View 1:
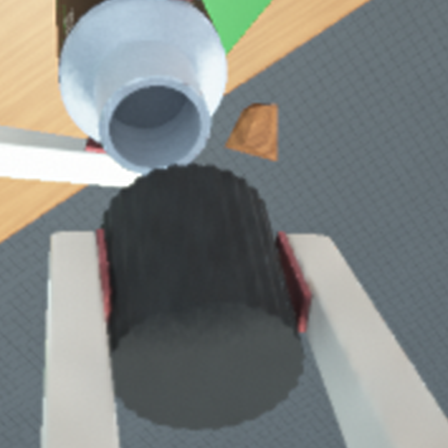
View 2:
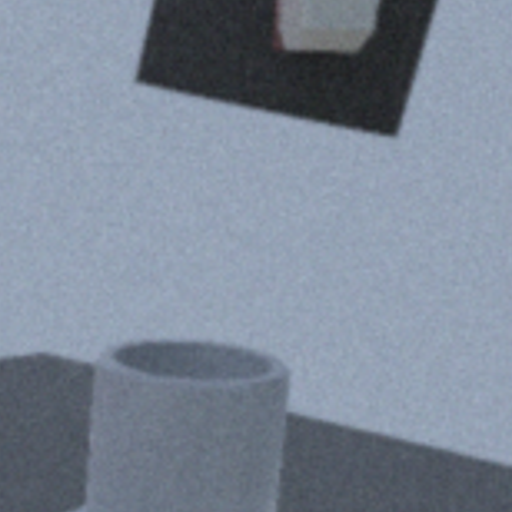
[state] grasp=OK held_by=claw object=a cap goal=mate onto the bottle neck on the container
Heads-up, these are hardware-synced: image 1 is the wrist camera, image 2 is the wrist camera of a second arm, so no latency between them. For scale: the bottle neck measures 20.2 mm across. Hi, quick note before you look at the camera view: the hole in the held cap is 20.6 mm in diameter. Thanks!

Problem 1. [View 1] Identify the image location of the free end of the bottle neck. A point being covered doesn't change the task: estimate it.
(154,127)
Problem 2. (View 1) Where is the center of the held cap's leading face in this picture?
(184,228)
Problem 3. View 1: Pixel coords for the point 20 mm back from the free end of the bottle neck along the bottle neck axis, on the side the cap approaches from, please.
(167,181)
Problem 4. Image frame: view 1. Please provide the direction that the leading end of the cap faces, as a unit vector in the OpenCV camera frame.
[0.01, -0.61, 0.79]
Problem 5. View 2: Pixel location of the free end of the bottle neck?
(192,360)
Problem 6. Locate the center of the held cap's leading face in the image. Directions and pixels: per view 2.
(263,109)
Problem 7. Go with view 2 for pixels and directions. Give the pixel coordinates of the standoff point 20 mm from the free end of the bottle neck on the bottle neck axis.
(209,165)
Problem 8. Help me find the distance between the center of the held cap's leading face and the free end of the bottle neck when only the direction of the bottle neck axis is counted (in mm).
25 mm
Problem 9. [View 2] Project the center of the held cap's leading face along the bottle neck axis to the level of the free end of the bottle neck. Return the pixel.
(239,355)
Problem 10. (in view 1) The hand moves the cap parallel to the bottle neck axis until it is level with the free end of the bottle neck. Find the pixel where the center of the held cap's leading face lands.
(165,155)
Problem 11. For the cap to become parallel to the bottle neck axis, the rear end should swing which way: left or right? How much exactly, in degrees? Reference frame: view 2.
left, 9.5°
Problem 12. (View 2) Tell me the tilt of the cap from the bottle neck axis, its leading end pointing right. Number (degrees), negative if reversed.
-9.5
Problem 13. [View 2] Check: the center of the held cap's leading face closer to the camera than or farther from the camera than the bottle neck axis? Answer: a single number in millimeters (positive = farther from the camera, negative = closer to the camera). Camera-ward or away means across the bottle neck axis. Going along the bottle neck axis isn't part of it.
4
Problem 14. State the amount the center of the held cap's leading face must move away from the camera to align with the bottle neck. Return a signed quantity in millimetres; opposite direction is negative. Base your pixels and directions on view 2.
-4
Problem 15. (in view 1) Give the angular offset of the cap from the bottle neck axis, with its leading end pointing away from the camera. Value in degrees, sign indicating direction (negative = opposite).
-9.0
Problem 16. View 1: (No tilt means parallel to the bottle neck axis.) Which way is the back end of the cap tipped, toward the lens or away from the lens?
Away from the lens
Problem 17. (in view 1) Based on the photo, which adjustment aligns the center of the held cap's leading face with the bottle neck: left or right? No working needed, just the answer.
left
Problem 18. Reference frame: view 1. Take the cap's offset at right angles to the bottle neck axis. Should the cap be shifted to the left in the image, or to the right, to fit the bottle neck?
It should be shifted to the left.
